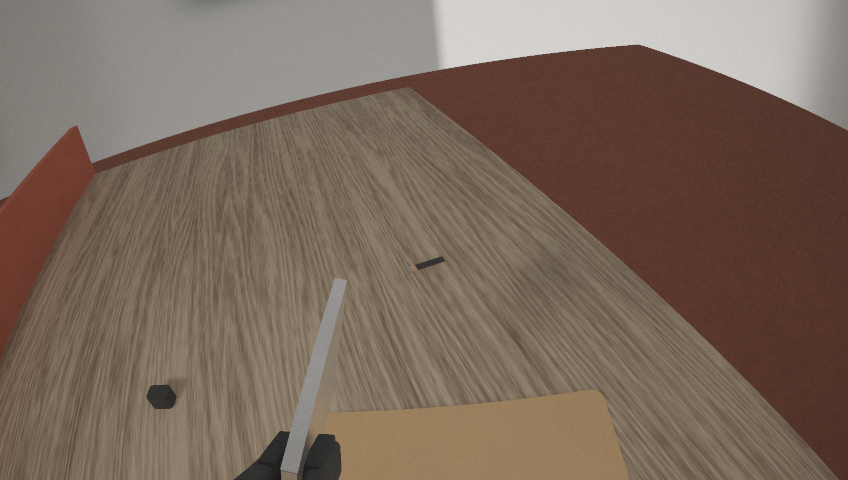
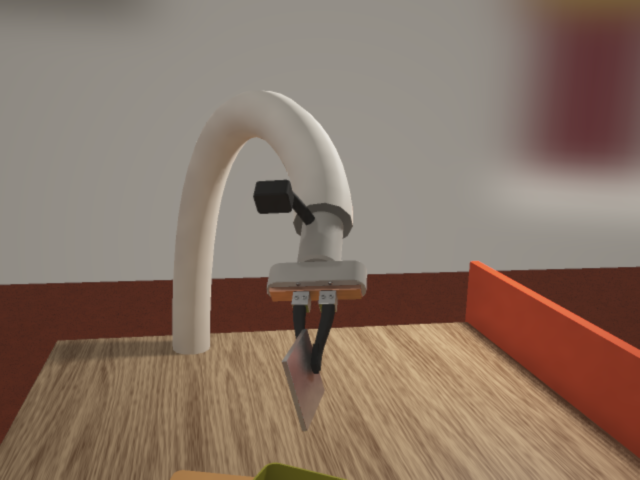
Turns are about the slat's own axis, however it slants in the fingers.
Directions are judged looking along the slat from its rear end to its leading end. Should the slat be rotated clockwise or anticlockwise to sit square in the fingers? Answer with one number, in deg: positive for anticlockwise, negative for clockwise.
11
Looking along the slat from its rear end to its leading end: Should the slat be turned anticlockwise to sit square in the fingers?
yes
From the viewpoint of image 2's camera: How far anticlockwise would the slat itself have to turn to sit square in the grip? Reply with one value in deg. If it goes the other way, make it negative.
-11
